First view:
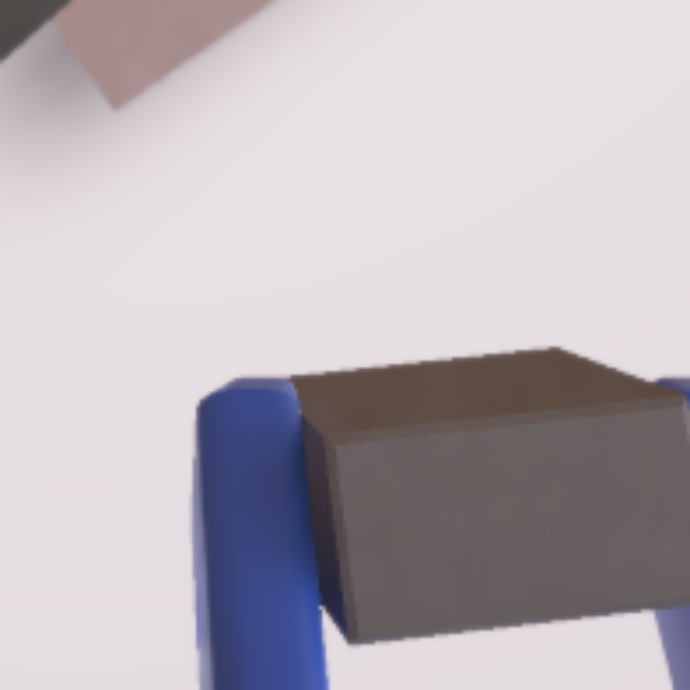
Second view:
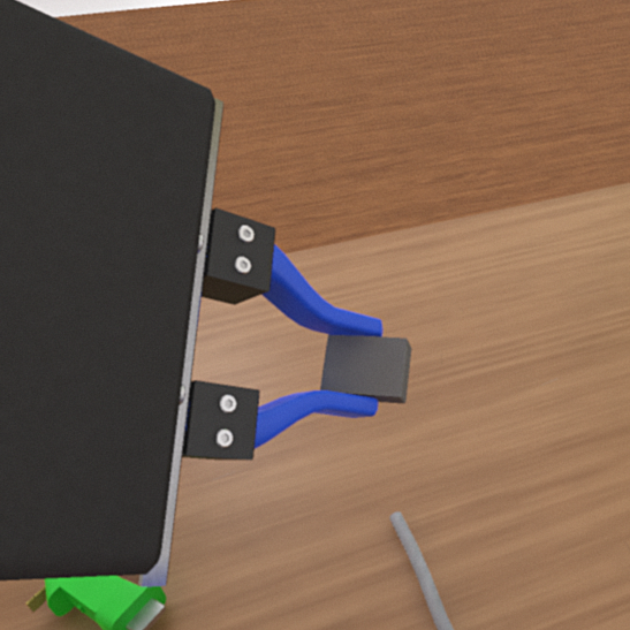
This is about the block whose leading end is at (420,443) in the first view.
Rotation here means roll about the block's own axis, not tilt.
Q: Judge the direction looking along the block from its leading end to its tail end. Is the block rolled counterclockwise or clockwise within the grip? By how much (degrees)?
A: 5° clockwise
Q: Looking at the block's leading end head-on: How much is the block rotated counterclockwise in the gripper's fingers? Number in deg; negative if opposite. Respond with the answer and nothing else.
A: -5
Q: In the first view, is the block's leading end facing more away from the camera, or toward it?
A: Away
